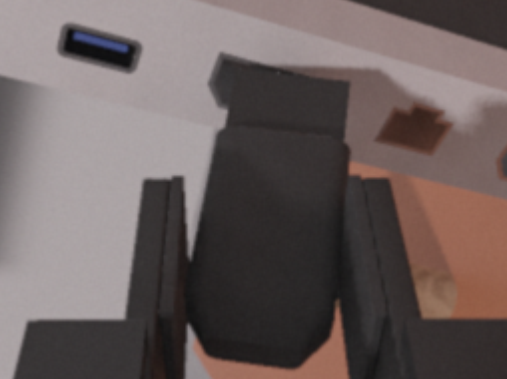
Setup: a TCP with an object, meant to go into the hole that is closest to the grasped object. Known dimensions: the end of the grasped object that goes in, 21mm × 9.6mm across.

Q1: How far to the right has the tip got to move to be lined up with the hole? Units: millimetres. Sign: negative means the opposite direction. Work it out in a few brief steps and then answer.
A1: Tip at (291, 91), hole at (266, 93)
Gap along the axis ≈ 3.9 mm
Pushed straight in, it lands at (289, 79)
Its miss has a component of 24.9 px to the right
Scale that way ≈ 5.2 px/mm
Offset = 24.9 / 5.2 = 4.8 mm
Answer: -4.8

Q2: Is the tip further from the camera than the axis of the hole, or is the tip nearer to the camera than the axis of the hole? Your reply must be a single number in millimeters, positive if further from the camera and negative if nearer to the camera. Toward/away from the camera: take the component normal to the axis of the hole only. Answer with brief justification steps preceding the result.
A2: Tip at (291, 91), hole at (266, 93)
Gap along the axis ≈ 3.9 mm
Pushed straight in, it lands at (289, 79)
Its miss has a component of 8.5 px nearer to the camera
Scale that way ≈ 4.34 px/mm
Offset = 8.5 / 4.34 = 2.0 mm
Answer: -2.0

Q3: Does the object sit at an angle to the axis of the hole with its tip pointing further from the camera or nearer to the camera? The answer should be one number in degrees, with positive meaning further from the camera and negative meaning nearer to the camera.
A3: -13

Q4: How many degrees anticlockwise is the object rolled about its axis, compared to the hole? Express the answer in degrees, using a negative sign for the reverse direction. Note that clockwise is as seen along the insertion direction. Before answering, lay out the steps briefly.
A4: Across its tip, its midline runs from (236, 85) to (347, 97)
Matched to the hole, that would run from (239, 72) to (342, 109)
So it's rolled about 20° anticlockwise
Answer: 20

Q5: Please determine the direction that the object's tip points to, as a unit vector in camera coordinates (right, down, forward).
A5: [0.15, -0.85, 0.50]

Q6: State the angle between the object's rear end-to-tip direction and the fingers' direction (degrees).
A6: 19

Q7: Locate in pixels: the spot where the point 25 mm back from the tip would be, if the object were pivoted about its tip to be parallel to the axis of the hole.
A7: (310, 177)

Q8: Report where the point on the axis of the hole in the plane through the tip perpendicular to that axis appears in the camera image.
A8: (268, 104)
